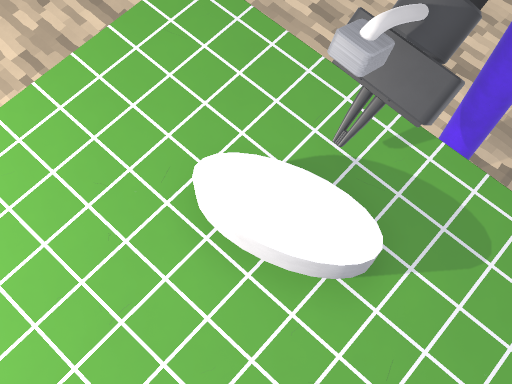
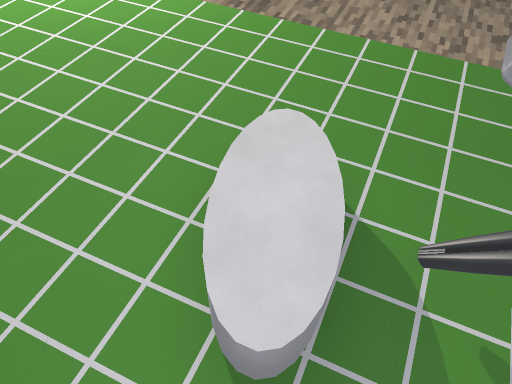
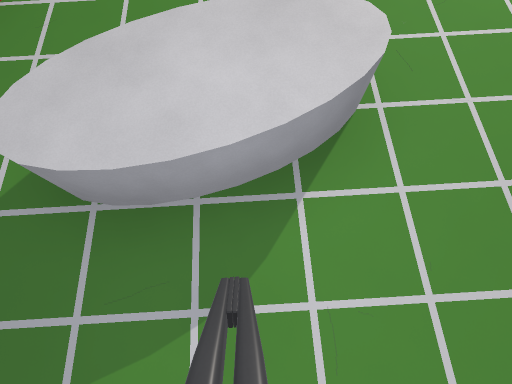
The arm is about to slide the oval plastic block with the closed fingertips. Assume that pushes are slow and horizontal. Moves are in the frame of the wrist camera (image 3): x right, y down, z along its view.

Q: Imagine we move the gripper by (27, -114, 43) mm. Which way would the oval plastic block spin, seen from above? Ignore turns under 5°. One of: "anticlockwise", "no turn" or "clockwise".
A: anticlockwise

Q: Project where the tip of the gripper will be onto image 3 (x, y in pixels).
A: (288, 53)

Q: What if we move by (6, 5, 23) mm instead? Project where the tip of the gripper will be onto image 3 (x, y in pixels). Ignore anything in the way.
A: (251, 278)

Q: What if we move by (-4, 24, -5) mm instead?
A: (224, 349)

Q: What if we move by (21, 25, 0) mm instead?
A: (288, 347)
